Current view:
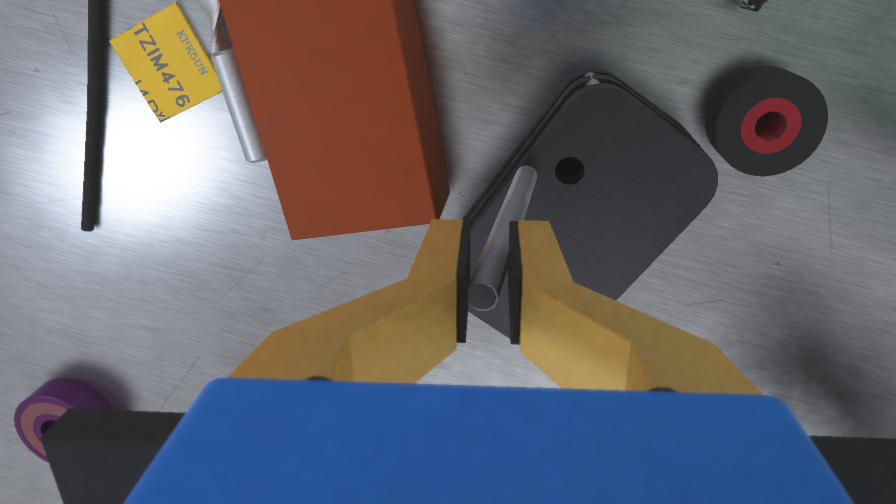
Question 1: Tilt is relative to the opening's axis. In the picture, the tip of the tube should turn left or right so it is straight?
left
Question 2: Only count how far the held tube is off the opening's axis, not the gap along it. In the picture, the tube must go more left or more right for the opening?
More right
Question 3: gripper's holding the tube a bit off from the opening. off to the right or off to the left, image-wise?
to the left
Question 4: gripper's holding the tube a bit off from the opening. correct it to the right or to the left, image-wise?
to the right
